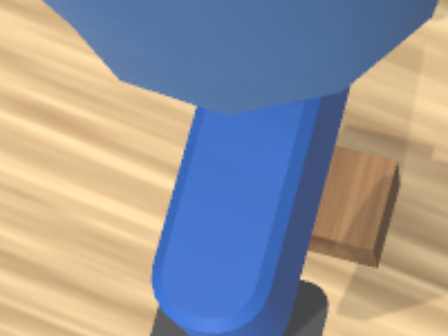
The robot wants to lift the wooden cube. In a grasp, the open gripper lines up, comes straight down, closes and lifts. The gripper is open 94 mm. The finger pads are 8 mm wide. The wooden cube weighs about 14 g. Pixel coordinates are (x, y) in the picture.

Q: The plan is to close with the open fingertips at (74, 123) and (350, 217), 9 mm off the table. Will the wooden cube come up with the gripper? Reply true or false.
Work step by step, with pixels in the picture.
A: Way in: a finger hits the wooden cube at (344, 213).
Answer: false
